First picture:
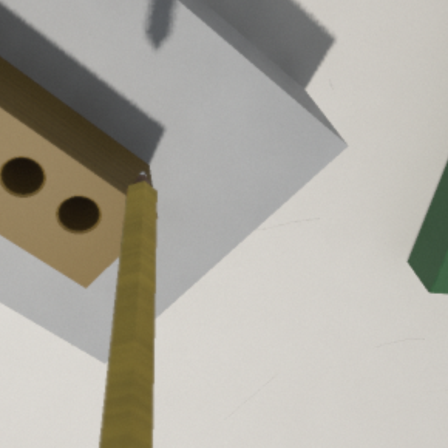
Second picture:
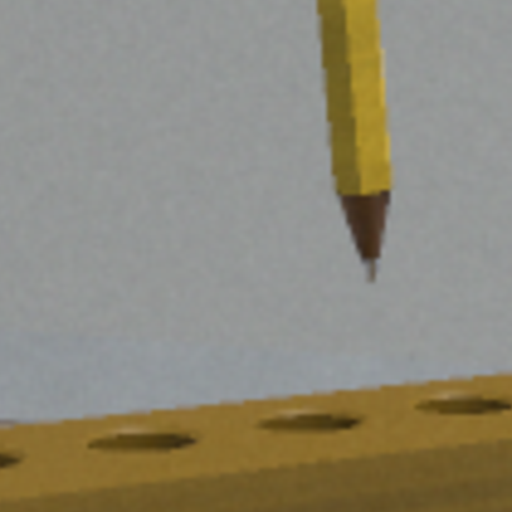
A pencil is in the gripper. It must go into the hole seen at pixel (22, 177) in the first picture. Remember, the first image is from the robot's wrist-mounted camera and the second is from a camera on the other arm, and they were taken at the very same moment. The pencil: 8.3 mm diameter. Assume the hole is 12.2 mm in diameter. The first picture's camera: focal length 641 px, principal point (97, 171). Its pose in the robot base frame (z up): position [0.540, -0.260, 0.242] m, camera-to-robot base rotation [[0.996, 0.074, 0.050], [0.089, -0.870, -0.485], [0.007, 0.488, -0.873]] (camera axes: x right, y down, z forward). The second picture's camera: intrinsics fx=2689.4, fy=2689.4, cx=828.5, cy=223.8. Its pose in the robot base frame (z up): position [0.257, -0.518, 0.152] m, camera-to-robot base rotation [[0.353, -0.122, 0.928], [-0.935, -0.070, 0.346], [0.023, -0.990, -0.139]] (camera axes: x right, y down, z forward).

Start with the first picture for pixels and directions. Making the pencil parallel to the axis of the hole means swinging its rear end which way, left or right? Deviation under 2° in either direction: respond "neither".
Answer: right

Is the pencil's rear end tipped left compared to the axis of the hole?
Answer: yes

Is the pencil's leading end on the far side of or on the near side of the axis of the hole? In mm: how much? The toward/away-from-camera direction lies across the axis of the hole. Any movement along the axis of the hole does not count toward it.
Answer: near side, 8.8 mm

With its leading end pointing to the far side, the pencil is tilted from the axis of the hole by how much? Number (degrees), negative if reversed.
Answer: 2

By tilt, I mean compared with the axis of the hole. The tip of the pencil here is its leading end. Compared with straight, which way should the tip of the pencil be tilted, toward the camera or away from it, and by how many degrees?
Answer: Toward the camera, 2°
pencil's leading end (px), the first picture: (142, 173)
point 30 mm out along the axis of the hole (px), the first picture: (10, 238)
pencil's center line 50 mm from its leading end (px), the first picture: (135, 287)
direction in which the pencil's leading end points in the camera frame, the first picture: [0.09, -0.45, 0.89]
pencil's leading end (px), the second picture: (372, 280)
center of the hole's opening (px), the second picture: (308, 420)
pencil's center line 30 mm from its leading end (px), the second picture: (351, 53)
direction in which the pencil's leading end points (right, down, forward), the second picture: [0.05, 0.97, 0.22]
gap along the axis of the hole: 11.2 mm
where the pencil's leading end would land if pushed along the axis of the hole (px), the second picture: (372, 365)
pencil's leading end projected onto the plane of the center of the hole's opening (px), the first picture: (139, 153)
